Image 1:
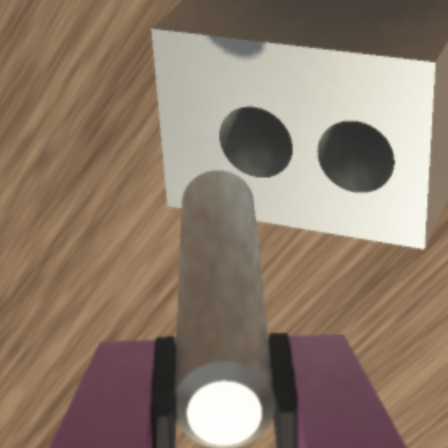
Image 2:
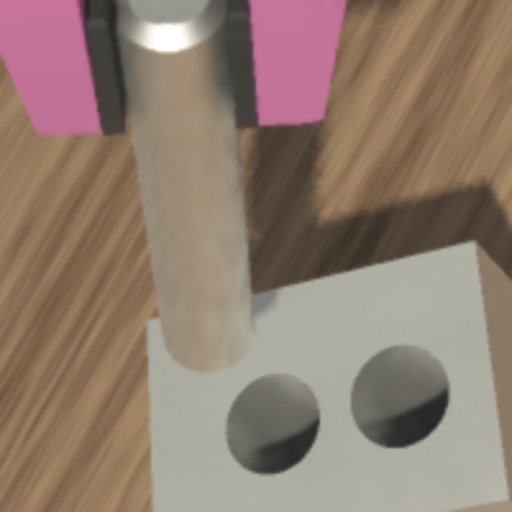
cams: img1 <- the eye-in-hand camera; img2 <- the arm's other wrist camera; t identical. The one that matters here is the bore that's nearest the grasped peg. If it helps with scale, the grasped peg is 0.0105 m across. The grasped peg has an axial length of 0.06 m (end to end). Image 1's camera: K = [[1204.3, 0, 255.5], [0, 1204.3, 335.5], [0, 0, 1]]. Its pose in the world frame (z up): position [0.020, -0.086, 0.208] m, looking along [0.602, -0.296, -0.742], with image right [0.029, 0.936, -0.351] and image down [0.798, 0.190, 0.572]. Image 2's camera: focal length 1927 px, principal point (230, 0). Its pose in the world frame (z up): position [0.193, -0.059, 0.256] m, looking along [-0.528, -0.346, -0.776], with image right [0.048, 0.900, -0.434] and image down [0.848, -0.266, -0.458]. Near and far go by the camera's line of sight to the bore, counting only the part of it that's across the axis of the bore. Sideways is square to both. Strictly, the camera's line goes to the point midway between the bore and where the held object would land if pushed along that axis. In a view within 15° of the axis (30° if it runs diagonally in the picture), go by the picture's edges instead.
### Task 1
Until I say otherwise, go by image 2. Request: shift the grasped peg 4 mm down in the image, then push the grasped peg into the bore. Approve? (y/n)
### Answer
No. Tilt the grasped peg's tail end 22° down in the image and 11° away from the camera, pivoting on its leading end. Then make that move, and push it straight in.
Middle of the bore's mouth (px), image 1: (255, 142)
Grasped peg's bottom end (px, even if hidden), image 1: (217, 200)
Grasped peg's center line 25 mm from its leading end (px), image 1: (220, 271)
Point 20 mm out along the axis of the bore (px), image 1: (208, 203)
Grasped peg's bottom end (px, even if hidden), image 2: (209, 338)
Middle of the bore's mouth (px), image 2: (272, 423)
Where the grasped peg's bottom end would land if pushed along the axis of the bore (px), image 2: (291, 398)
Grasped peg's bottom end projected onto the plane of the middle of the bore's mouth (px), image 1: (271, 130)

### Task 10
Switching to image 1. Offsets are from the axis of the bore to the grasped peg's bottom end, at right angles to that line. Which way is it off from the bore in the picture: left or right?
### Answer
Right

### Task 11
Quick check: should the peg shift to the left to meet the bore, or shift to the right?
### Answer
It should shift to the left.
